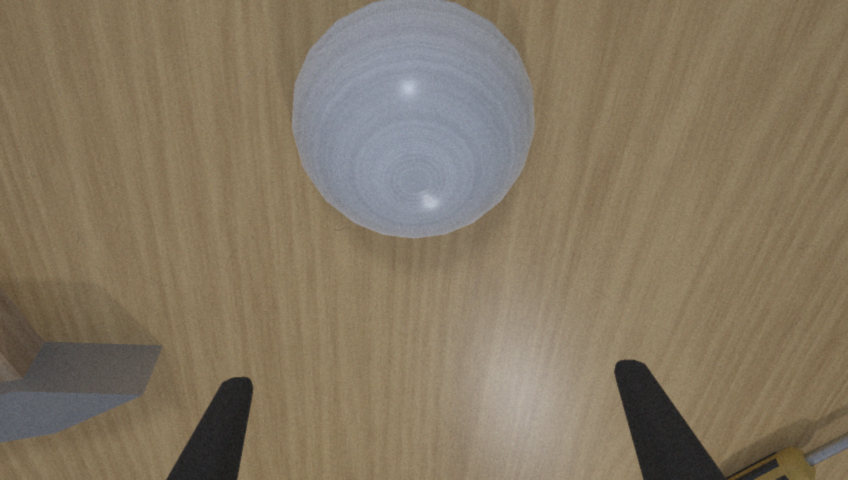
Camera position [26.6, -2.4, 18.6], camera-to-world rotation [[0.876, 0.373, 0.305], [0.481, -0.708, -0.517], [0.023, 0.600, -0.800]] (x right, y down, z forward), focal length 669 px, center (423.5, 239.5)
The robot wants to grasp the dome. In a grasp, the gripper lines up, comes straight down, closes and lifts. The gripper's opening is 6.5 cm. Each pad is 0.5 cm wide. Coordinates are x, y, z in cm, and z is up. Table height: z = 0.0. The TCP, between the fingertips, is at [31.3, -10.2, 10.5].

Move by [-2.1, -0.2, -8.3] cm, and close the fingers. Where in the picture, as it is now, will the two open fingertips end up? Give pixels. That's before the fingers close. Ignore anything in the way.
[230, 128] and [469, 117]

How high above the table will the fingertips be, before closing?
2.2 cm

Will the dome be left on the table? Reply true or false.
true

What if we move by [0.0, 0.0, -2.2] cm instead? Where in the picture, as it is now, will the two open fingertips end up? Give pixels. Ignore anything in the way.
[272, 300] and [587, 286]

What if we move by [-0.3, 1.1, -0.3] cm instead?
[262, 328] and [639, 311]
